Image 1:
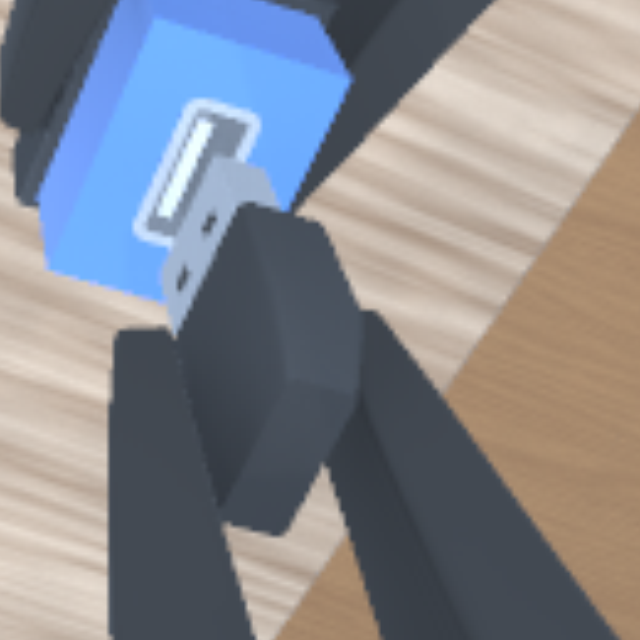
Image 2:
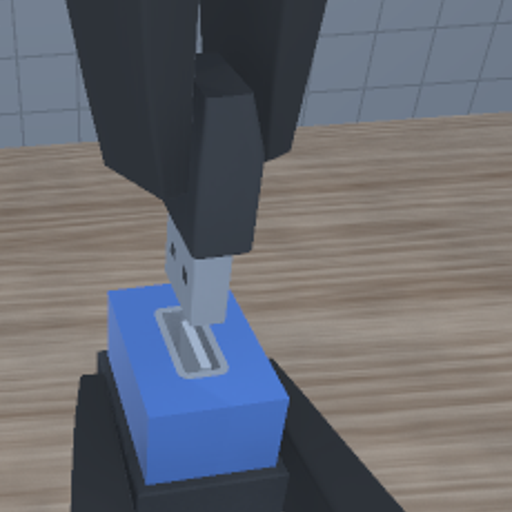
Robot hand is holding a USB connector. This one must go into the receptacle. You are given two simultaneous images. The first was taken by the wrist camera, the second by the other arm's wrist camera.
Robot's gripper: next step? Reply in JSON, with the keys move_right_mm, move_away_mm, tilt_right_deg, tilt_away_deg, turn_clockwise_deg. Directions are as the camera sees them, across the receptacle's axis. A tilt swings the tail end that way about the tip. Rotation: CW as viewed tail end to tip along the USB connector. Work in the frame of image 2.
{"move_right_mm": 0.0, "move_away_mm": 0.1, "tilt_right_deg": 0, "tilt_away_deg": 0, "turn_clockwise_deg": 0}
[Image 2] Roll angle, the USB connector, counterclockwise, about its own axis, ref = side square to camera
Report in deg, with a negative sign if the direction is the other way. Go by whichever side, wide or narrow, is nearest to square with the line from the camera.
19.6
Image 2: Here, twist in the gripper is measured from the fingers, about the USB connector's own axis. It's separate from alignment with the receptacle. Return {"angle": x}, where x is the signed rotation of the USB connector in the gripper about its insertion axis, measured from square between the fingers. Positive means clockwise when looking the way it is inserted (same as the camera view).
{"angle": 22.3}
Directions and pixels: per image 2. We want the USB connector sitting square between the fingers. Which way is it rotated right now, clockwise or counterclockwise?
Right now it's rotated clockwise, by 22.3°.
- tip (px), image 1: [210, 222]
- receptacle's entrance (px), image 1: [195, 177]
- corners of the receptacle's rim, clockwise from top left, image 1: [197, 107], [250, 123], [194, 243], [143, 229]
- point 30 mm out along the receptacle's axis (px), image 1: [263, 388]
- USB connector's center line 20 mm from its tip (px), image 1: [257, 367]
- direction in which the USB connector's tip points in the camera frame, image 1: [-0.04, -0.44, 0.90]
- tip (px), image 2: [193, 296]
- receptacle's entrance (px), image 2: [189, 339]
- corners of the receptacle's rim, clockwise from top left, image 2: [161, 313], [193, 309], [221, 368], [185, 373]
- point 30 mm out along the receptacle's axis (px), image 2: [206, 140]
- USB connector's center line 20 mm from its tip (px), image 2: [204, 159]
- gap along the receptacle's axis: 7.7 mm
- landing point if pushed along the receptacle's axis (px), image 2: [189, 340]
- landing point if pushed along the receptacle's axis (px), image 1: [196, 176]
